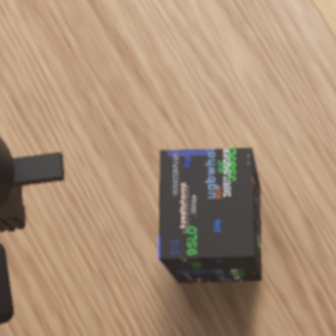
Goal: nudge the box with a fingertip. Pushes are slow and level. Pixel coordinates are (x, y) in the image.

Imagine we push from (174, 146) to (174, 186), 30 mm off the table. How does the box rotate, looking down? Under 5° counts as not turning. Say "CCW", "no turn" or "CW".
CCW
